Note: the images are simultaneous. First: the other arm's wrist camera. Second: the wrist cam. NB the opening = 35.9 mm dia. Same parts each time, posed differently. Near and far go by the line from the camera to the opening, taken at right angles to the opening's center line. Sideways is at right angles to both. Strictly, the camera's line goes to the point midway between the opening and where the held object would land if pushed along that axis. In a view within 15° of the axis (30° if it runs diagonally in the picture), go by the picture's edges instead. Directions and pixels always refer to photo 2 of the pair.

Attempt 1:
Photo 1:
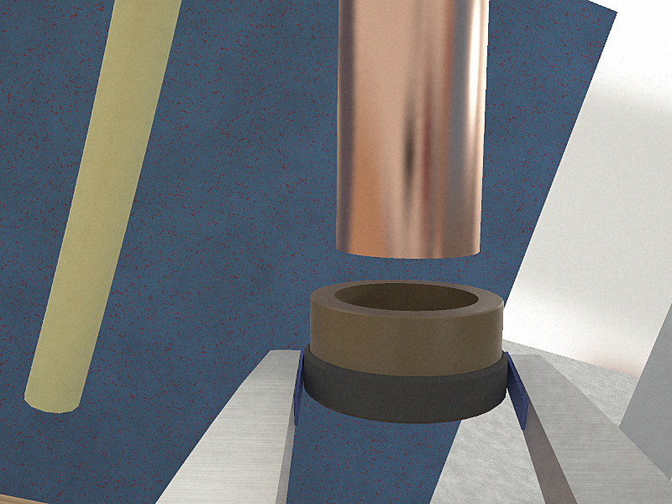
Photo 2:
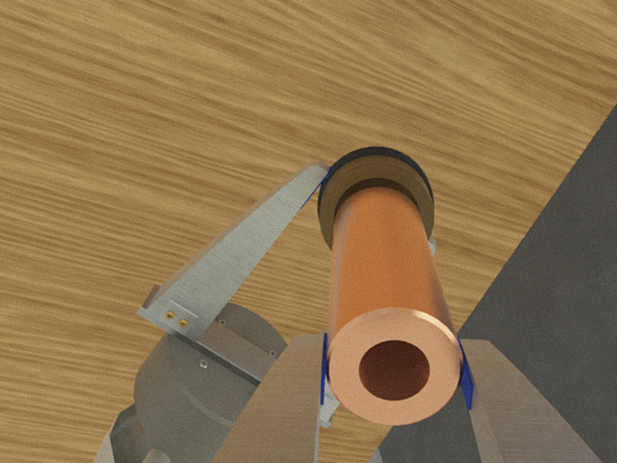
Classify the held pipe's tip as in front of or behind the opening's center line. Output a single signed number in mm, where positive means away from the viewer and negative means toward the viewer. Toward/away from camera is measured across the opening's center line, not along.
0.0
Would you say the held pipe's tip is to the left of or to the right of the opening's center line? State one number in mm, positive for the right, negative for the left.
0.0
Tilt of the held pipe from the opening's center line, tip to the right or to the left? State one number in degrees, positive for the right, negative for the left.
0
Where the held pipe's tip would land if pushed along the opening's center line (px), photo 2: [376, 219]

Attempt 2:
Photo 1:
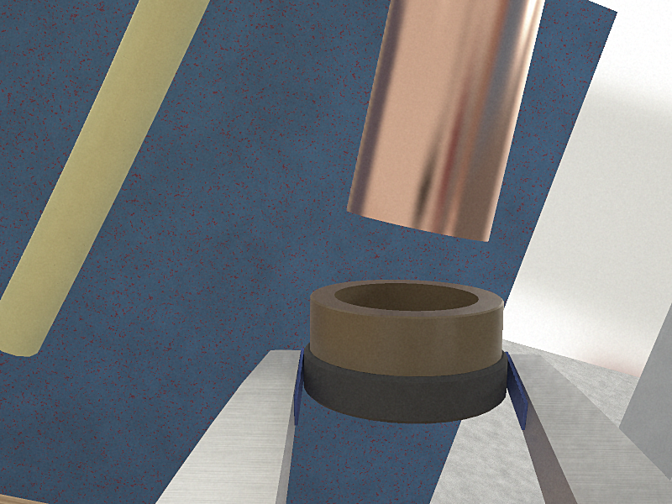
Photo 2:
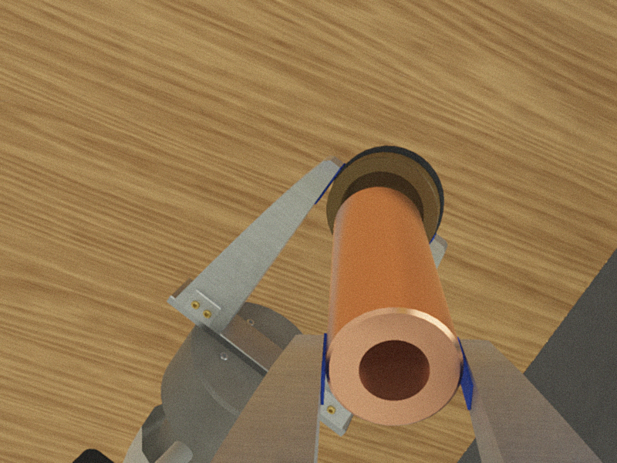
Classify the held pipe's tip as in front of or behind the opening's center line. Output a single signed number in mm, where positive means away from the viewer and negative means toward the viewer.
1.6
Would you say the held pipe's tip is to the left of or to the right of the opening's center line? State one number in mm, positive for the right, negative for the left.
1.9
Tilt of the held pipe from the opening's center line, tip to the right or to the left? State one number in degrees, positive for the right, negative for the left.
-11
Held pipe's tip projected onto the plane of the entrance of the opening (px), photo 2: [383, 218]

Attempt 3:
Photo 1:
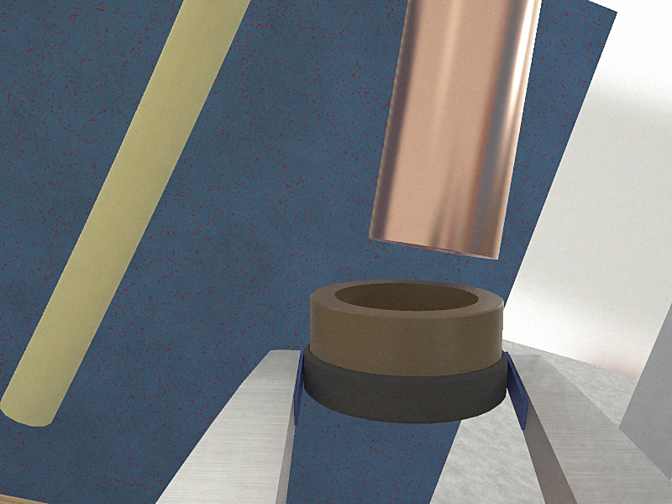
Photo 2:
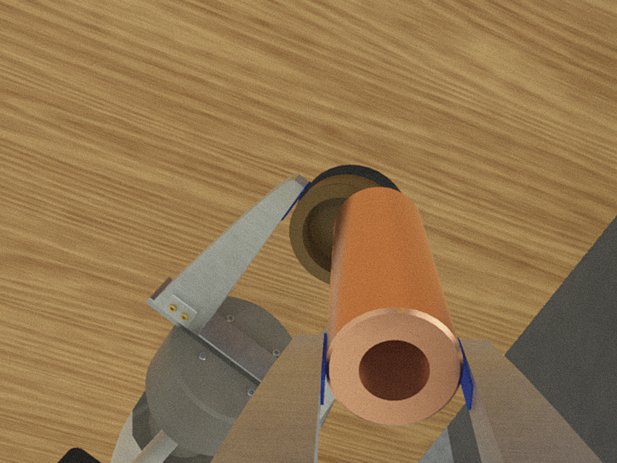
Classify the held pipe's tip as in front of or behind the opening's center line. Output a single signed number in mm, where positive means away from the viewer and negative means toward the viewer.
-14.9
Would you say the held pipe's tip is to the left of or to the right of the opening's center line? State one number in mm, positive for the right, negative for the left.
11.3
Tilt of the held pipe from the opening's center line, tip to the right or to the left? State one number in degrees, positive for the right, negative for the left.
-10
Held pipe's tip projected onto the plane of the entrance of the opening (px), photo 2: [381, 220]

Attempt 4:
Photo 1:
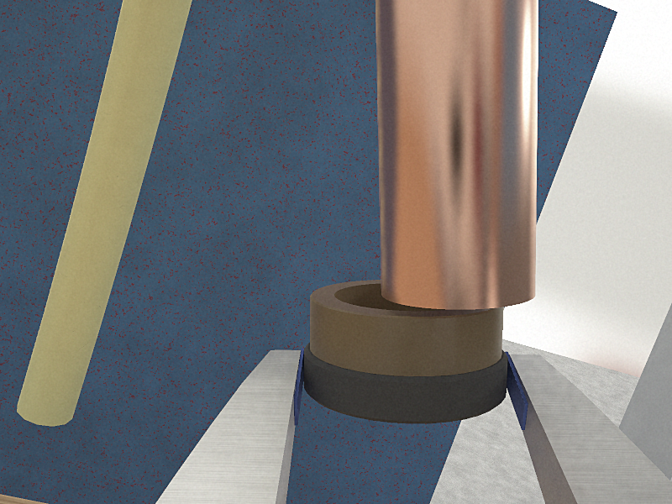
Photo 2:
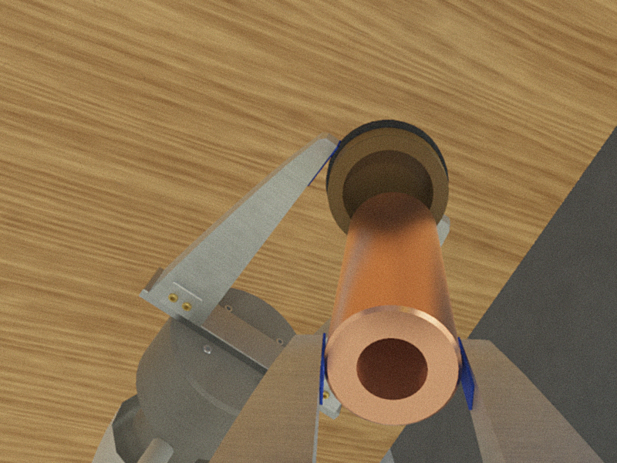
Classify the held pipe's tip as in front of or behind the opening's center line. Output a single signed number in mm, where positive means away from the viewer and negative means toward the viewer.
16.0
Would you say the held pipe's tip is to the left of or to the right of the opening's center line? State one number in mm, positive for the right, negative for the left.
0.3
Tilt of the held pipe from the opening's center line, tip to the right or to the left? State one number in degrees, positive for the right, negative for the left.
2
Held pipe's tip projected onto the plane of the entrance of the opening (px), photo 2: [392, 231]
